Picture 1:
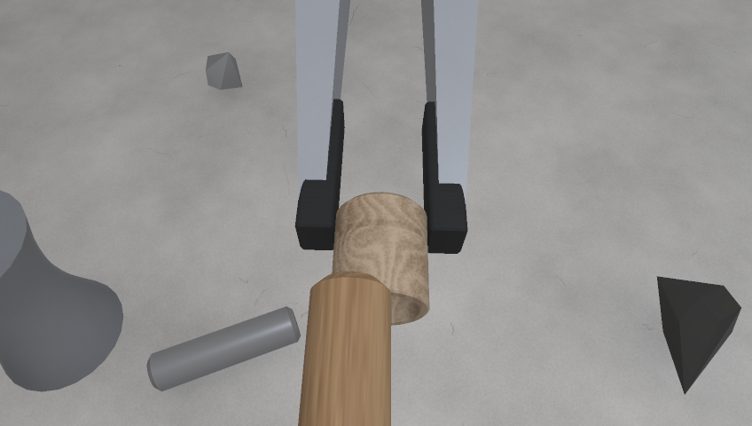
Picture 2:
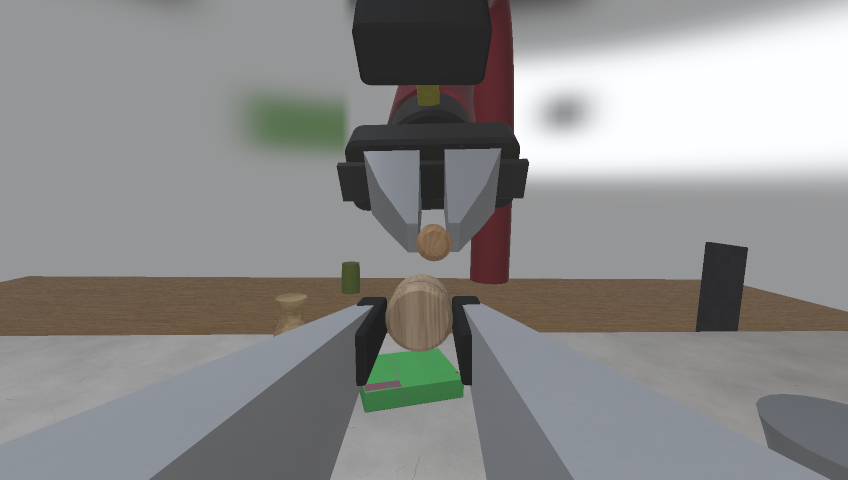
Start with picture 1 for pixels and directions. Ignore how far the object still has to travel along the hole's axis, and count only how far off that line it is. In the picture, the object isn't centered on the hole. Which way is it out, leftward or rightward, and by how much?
Leftward, 5.5 mm
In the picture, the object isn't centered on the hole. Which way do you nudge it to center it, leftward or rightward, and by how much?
Rightward, 5.5 mm
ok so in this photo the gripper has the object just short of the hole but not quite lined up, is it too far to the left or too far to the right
too far to the left
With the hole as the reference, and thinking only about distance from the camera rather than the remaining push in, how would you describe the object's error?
Closer to the camera than the target
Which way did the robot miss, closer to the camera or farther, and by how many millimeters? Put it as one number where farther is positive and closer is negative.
-21.5 mm
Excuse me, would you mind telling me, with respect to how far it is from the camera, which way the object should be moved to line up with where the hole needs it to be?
Farther from the camera
